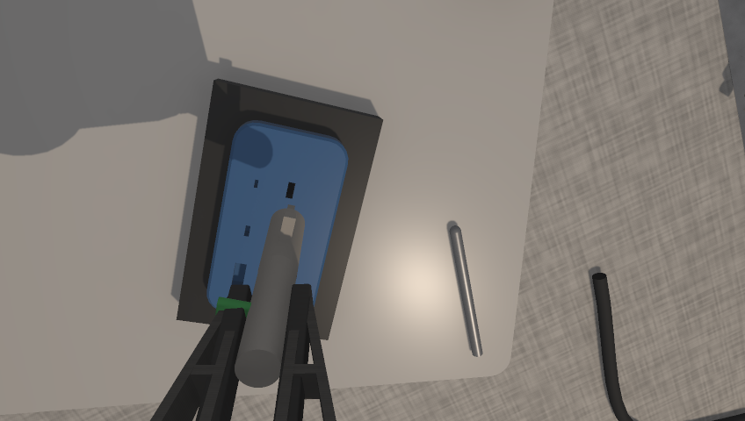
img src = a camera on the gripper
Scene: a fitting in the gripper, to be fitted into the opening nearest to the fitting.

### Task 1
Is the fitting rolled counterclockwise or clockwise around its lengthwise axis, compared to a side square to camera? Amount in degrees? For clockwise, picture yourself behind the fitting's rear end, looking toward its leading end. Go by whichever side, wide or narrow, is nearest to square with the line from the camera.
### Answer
clockwise, 1°
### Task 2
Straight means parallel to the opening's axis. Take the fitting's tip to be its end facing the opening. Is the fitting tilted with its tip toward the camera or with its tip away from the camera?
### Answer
It's tilted 20° with its tip toward the camera.
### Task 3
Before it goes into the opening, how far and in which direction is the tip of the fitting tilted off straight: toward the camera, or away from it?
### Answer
20° toward the camera
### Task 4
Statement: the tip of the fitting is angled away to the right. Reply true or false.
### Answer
true
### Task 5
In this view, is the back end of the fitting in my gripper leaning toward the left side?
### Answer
Yes
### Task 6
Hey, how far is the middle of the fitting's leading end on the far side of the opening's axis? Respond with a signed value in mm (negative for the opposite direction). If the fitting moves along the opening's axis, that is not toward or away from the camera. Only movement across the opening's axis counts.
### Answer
+0.1
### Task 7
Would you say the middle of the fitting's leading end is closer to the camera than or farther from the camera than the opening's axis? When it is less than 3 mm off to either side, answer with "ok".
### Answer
ok
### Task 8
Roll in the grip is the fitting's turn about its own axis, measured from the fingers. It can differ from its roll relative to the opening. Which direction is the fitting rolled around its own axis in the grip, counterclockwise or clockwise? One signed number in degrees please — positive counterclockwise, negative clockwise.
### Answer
-15
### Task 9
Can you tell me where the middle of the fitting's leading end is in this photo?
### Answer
[290, 211]
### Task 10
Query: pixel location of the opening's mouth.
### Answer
[290, 190]
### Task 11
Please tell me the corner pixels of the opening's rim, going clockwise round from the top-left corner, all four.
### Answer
[288, 181], [295, 183], [292, 198], [285, 197]
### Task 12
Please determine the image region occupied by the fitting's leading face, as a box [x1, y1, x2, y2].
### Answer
[285, 203, 295, 219]
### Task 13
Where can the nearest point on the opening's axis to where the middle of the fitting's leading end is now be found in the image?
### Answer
[290, 211]
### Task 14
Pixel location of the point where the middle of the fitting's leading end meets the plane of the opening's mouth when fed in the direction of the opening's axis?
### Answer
[290, 190]
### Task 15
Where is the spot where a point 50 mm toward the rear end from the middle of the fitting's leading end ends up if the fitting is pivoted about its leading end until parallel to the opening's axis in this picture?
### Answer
[288, 276]
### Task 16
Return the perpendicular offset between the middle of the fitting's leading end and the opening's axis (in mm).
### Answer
0.1 mm
